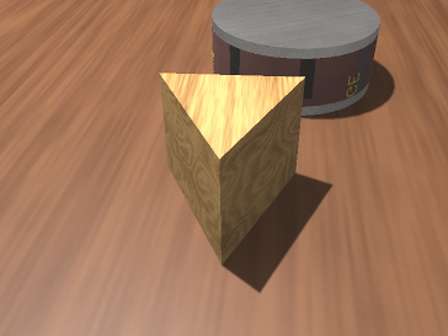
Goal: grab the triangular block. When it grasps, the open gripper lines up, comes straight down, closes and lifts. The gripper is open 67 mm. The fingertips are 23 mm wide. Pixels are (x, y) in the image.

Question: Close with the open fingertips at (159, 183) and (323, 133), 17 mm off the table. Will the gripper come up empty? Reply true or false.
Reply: false
